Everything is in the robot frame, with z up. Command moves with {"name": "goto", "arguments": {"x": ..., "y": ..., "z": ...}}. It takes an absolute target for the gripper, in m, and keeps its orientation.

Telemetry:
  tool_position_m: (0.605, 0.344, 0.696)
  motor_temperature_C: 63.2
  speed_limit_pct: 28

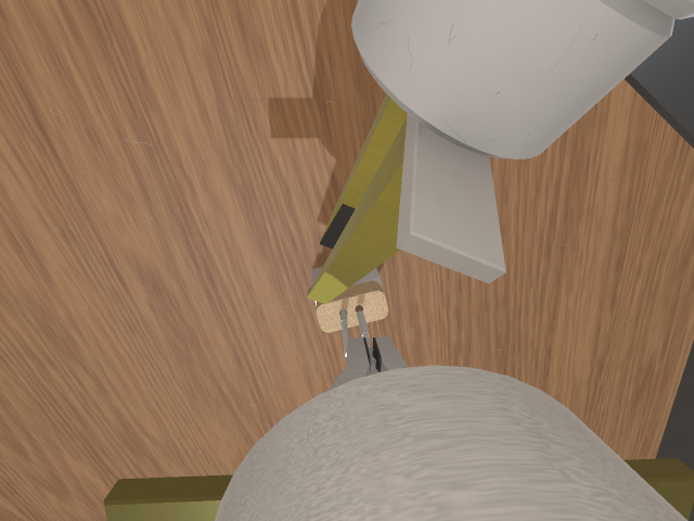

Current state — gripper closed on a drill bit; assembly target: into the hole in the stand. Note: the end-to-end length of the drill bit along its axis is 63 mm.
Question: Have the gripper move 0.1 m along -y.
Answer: {"name": "goto", "arguments": {"x": 0.605, "y": 0.244, "z": 0.696}}
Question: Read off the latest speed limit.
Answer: 28%
